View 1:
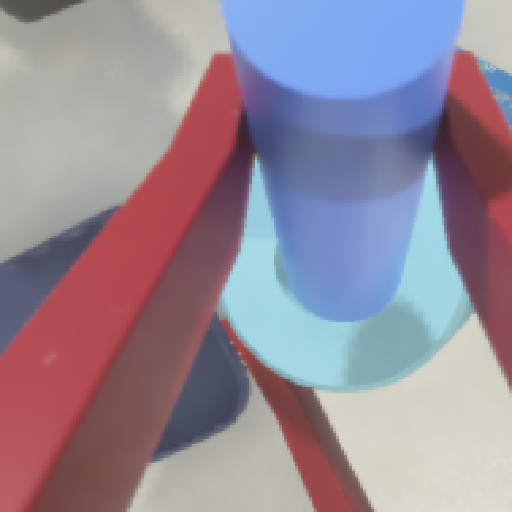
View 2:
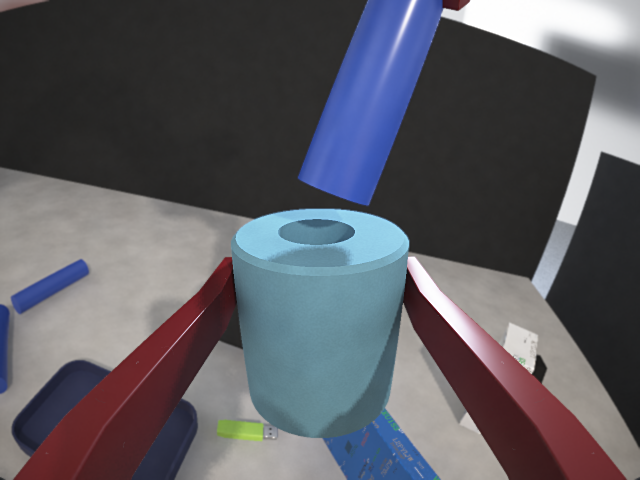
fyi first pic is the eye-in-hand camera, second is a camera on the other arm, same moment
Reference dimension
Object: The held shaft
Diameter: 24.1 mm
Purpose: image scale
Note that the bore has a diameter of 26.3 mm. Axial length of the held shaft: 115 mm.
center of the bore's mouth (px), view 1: [330, 261]
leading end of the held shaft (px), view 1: [344, 265]
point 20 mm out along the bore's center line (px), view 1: [306, 267]
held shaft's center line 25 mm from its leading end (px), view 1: [344, 233]
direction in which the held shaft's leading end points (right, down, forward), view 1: [-0.01, 0.46, 0.89]
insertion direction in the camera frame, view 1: [0.22, 0.17, 0.96]
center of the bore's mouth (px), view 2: [316, 230]
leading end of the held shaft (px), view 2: [333, 190]
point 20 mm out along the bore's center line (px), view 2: [316, 172]
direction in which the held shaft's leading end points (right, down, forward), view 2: [-0.35, 0.91, 0.22]
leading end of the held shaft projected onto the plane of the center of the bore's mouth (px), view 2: [332, 234]
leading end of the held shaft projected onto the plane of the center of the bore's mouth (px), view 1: [359, 261]
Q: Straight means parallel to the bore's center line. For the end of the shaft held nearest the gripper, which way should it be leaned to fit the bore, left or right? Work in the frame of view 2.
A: left
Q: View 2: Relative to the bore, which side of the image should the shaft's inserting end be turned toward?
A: Right
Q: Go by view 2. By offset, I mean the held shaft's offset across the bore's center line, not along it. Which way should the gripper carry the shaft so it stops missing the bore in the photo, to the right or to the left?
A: It should carry it to the left.
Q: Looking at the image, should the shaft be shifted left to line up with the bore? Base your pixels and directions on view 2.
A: Yes
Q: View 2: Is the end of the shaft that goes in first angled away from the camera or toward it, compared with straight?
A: toward
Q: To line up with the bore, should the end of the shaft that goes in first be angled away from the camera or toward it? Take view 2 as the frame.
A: away
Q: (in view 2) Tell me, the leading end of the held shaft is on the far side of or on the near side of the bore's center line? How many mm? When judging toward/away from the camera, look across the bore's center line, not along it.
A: 3.7 mm to the near side
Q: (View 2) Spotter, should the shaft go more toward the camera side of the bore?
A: No
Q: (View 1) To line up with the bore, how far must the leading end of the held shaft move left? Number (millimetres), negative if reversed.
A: 6.6
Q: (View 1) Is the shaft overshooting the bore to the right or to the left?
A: right
